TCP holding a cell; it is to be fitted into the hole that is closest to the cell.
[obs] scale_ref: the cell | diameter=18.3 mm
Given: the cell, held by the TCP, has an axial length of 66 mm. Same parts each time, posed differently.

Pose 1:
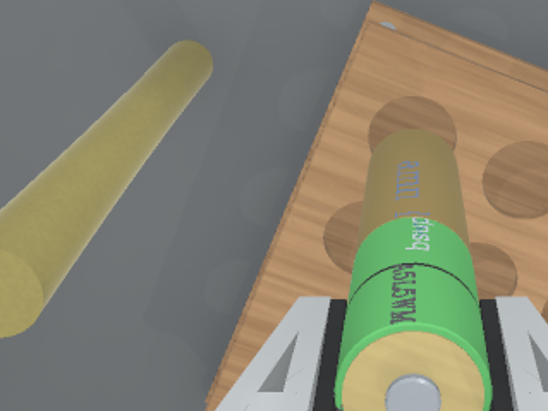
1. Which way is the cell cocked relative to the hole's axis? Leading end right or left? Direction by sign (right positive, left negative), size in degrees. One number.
0
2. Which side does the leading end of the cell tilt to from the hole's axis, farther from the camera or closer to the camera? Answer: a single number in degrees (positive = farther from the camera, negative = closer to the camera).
5
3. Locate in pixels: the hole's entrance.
(412, 137)
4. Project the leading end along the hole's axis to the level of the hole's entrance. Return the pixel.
(412, 149)

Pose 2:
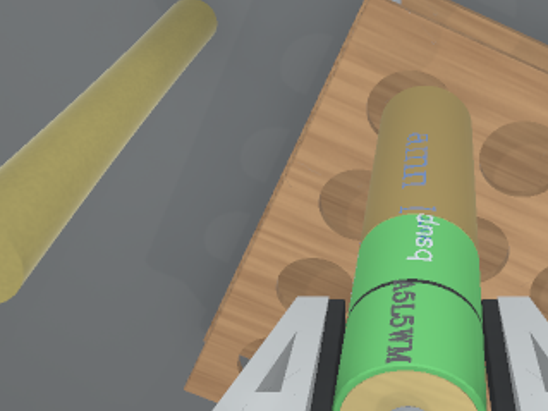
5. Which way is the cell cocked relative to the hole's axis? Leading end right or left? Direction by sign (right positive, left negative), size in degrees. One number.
0
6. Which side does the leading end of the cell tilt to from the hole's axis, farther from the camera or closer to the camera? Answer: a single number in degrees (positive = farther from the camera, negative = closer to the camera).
-2
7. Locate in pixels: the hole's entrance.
(410, 110)
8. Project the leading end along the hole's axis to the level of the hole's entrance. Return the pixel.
(427, 102)

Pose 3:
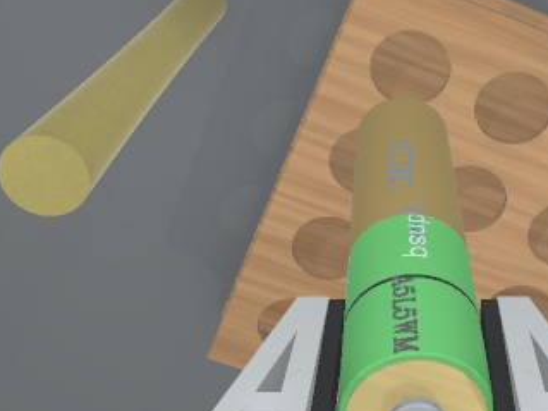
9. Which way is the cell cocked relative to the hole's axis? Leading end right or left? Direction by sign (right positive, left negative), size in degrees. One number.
-2
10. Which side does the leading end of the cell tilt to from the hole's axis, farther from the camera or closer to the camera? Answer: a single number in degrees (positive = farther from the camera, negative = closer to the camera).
-1
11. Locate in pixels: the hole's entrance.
(410, 68)
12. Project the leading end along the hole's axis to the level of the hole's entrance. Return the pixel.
(403, 83)

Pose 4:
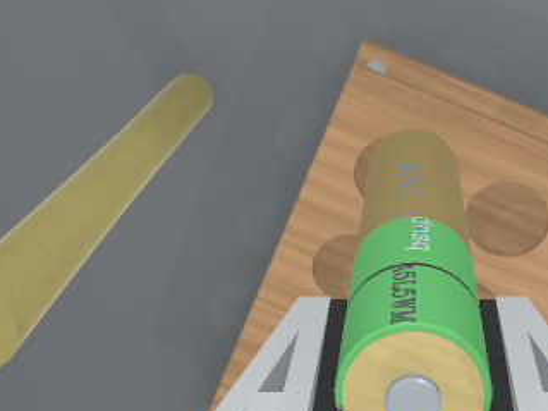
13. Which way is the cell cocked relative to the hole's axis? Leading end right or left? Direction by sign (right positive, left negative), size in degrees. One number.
-3
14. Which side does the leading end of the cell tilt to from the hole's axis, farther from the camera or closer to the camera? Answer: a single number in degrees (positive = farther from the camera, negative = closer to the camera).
6
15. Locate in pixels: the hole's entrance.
(396, 175)
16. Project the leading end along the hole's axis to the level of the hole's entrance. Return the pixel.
(416, 144)
